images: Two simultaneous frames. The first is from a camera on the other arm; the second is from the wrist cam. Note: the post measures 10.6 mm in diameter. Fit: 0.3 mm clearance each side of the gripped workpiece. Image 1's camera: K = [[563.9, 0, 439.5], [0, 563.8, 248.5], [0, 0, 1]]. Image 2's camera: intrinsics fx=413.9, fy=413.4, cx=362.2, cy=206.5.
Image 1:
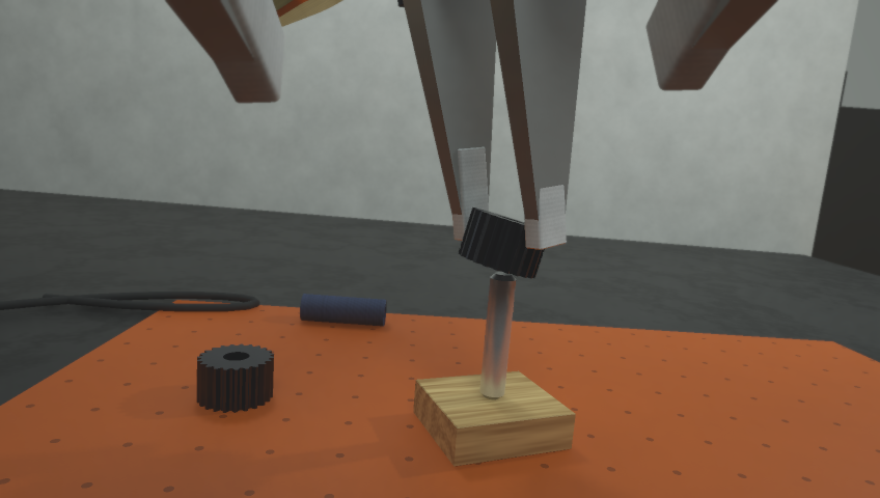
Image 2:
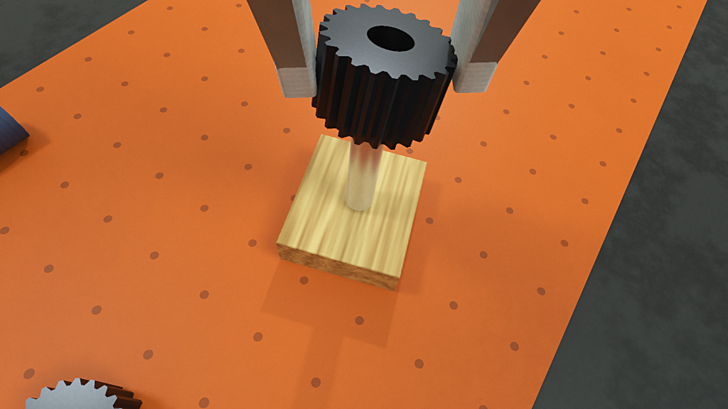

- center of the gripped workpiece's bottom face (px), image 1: x=496, y=264
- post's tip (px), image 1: x=503, y=273
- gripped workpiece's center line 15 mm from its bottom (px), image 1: x=507, y=229
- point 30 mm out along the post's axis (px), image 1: x=510, y=200
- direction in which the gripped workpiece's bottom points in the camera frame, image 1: [-0.30, 0.95, 0.12]
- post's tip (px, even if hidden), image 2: x=373, y=105
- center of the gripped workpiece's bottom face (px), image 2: x=373, y=107
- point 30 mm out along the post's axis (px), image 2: x=387, y=6
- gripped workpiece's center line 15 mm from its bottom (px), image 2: x=386, y=55
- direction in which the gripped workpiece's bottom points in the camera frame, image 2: [-0.19, 0.64, 0.75]
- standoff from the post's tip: 3.8 mm
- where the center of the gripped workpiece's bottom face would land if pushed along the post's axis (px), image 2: x=371, y=117
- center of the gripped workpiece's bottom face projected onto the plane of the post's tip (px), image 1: x=495, y=274

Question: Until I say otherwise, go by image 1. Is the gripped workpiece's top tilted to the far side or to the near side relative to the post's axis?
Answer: far side

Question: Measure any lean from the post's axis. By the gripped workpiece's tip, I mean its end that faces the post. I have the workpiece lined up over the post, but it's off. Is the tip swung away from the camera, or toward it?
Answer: Toward the camera.

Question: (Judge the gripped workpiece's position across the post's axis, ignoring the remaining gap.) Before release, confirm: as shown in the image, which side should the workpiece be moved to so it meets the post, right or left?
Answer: Right

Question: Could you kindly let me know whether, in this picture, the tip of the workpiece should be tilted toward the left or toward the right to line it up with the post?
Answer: The tip should be tilted toward the right.

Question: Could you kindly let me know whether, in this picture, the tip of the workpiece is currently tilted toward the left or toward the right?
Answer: The tip is tilted toward the left.

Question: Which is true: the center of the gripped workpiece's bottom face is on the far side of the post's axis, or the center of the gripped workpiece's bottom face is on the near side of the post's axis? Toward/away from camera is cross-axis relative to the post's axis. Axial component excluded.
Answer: near side
